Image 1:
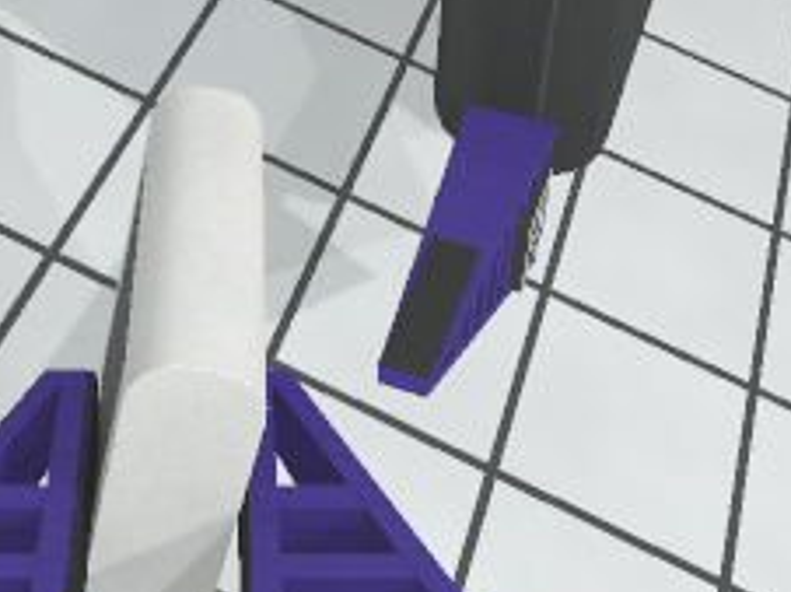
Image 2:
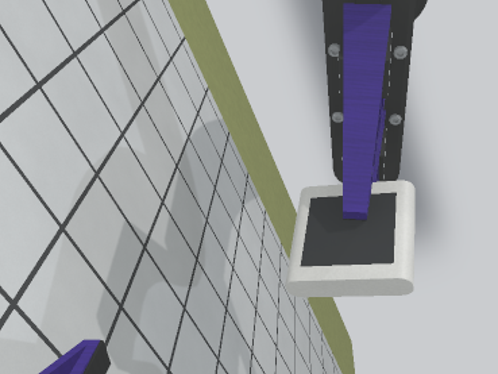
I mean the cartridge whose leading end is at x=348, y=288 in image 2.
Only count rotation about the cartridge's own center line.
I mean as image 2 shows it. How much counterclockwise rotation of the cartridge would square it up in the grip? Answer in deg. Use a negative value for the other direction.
-11

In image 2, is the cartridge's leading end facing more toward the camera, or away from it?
Toward
